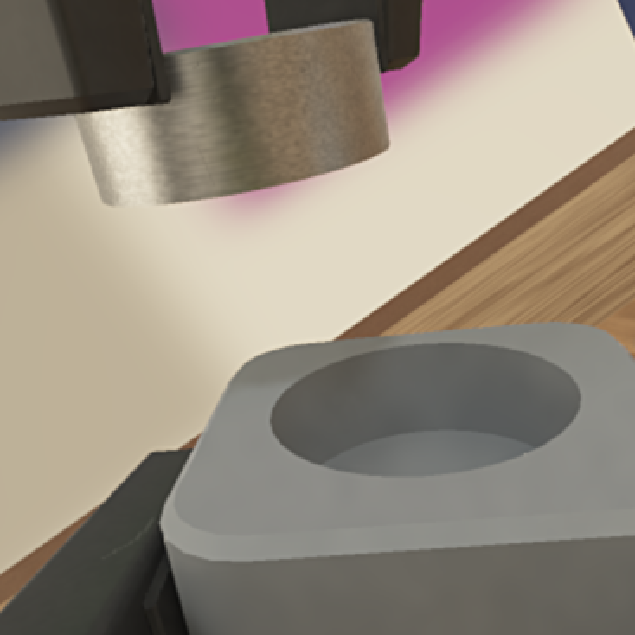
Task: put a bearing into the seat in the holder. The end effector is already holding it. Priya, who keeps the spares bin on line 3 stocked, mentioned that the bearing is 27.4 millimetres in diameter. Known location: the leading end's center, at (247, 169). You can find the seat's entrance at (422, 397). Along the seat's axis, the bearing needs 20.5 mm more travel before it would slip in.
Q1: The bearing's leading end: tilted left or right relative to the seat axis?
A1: Right

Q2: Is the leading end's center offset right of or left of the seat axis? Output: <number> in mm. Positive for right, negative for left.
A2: -13

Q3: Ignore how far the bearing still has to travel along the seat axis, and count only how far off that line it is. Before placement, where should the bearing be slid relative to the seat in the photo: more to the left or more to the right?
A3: It should be slid more to the right.

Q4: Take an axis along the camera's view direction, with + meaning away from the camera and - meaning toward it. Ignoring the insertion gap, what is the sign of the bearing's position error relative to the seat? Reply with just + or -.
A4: +

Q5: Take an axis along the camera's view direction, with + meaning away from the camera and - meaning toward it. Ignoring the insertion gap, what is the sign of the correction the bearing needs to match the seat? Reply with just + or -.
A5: -

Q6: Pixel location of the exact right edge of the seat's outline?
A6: (572, 378)

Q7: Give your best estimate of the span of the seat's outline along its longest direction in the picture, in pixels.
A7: 311 px

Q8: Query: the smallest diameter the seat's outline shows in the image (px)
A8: 131 px

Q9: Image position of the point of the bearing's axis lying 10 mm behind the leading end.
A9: (221, 55)

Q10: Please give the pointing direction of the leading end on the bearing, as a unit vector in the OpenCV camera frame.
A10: [0.16, 0.89, 0.43]

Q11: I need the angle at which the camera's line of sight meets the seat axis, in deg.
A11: 65°

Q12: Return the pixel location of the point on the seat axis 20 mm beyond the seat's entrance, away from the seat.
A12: (403, 175)

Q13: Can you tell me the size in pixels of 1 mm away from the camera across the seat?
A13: 4.6

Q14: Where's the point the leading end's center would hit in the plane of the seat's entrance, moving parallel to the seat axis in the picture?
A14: (281, 368)

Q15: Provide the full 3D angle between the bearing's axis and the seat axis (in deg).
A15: 4°
